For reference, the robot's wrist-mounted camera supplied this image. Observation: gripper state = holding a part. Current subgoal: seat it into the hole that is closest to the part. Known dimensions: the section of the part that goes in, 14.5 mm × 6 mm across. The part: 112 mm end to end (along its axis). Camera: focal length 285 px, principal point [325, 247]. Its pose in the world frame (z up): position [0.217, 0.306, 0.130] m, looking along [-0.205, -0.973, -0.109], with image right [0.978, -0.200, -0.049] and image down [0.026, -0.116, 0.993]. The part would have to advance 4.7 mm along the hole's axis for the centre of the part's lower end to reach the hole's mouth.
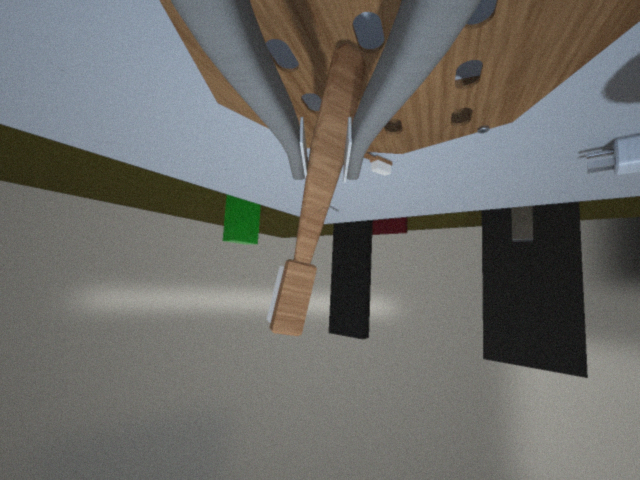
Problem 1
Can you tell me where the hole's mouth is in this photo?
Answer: [369, 34]

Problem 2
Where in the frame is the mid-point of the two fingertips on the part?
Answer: [325, 171]

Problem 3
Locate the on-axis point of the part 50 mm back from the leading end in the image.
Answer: [324, 169]

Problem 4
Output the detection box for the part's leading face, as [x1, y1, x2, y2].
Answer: [342, 43, 361, 58]

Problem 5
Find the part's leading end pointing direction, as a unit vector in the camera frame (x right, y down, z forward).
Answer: [0.22, -0.97, 0.11]

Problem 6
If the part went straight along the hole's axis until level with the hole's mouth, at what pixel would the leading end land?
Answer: [352, 40]

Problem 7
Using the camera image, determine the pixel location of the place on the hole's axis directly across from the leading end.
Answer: [368, 45]

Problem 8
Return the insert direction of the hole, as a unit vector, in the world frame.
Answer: [0.00, 0.00, -1.00]

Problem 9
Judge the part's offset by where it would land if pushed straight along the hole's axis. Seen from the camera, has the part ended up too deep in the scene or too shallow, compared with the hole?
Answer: Too deep

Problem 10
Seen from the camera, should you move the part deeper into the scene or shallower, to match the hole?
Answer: Shallower

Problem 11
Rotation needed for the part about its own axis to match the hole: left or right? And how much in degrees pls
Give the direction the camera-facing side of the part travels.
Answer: right, 43 degrees

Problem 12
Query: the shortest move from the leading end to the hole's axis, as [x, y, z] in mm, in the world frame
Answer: [6.5, 1.8, 0.0]

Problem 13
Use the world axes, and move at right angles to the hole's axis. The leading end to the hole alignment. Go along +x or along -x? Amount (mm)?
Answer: +x, 6.5 mm

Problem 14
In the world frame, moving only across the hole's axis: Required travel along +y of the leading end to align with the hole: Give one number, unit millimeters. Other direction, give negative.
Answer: 1.8

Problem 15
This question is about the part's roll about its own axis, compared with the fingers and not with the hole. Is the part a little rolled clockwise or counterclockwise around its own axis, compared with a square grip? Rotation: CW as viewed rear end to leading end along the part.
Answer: clockwise

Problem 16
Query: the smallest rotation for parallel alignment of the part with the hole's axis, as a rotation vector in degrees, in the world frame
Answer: [2, 10, 0]

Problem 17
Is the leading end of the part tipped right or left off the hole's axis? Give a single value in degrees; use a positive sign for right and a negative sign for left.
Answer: 10

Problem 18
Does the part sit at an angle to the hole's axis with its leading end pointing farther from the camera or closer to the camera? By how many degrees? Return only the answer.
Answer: farther, 1 degree
